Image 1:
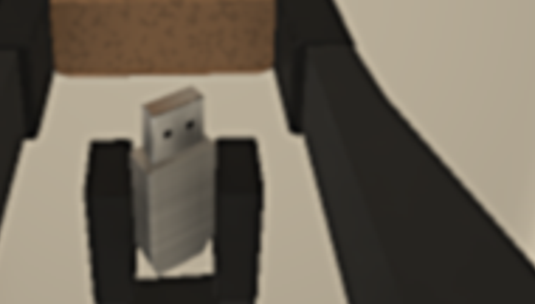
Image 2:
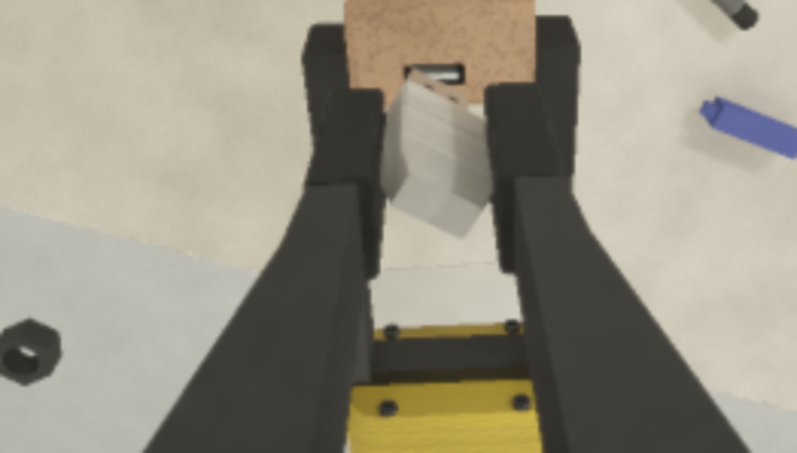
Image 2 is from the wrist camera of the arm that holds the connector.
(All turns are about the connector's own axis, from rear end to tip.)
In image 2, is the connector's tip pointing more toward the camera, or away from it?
Away
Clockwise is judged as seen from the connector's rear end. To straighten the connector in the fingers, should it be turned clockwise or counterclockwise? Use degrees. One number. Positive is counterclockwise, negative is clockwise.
31
